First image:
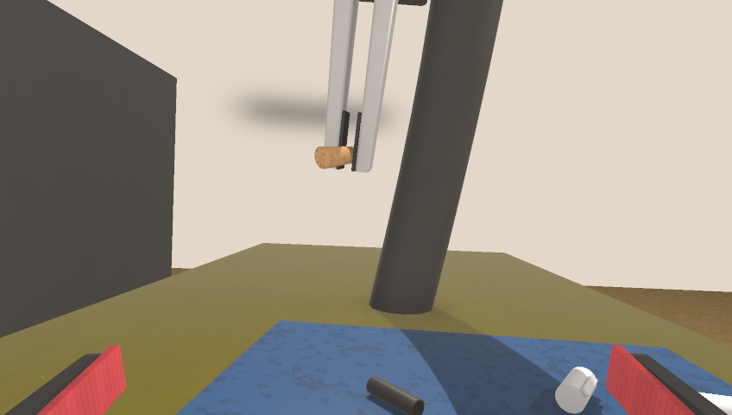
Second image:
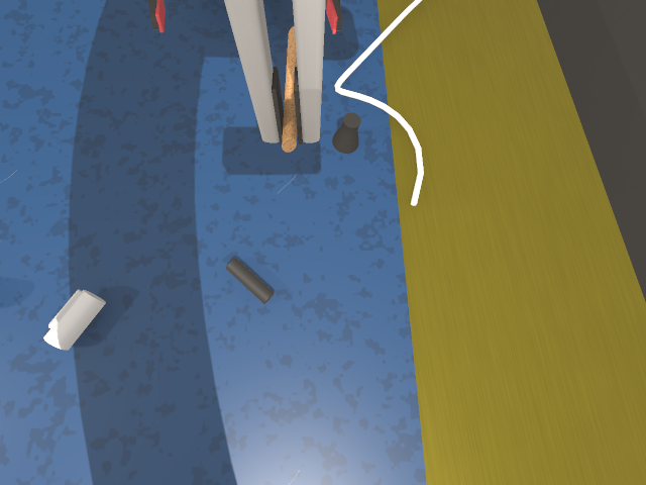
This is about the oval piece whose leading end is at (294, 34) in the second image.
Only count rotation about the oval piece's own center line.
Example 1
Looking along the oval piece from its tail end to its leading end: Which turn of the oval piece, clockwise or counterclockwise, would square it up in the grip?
Counterclockwise
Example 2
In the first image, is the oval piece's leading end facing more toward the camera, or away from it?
Toward
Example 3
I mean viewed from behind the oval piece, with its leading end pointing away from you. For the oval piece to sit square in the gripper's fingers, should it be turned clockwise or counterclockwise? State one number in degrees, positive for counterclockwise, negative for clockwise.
20
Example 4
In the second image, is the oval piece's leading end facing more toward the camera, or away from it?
Away
